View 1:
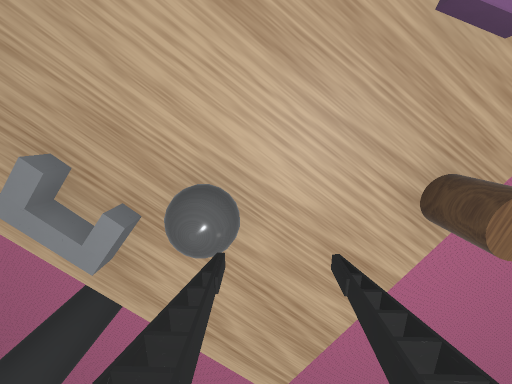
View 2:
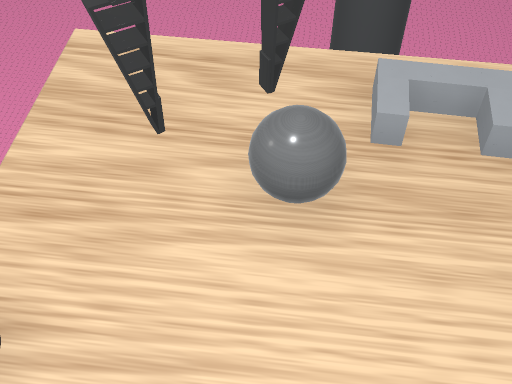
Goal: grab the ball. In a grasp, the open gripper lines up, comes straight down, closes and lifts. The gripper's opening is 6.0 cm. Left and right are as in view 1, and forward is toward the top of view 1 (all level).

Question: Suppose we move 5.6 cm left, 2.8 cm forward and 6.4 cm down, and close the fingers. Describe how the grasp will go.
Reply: A finger catches its edge, and pushes it aside.

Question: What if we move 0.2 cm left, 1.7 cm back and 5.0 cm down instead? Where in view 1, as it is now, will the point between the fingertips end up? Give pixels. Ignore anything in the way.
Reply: (270, 244)

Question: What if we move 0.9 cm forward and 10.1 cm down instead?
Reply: (271, 196)

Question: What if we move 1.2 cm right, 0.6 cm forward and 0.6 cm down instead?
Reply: (298, 246)

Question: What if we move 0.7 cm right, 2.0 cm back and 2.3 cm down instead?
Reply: (284, 268)
